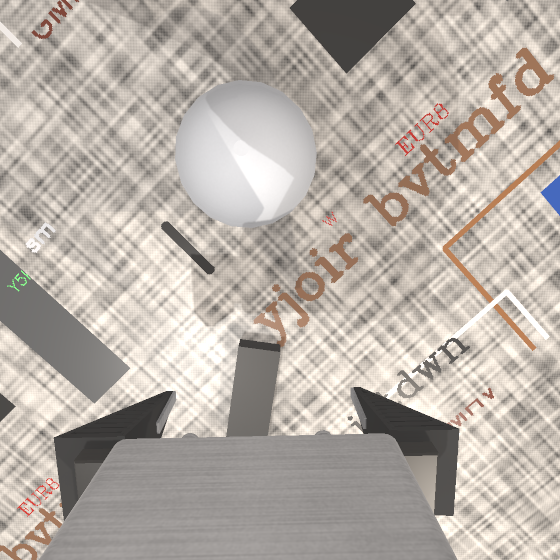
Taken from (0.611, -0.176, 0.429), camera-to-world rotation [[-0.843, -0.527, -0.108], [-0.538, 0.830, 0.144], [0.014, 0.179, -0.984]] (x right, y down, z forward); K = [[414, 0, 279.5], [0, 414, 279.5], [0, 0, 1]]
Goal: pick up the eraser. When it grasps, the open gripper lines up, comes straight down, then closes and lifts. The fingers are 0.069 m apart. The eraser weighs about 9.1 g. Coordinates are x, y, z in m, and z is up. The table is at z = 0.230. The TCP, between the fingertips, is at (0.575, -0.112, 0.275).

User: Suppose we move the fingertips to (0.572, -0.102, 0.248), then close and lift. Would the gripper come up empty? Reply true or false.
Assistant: true

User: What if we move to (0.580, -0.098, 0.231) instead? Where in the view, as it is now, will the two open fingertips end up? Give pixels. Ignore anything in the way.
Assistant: (175, 371) and (311, 368)

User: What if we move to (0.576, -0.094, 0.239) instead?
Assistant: (173, 388) and (315, 385)

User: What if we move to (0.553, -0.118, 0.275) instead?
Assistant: (233, 411) and (405, 407)

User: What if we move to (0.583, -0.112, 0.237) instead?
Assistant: (180, 351) and (322, 349)

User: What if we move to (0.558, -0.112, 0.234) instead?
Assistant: (225, 374) and (363, 372)

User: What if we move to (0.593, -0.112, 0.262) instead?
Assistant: (145, 359) and (309, 356)

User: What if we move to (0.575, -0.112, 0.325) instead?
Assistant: (135, 476) and (382, 470)
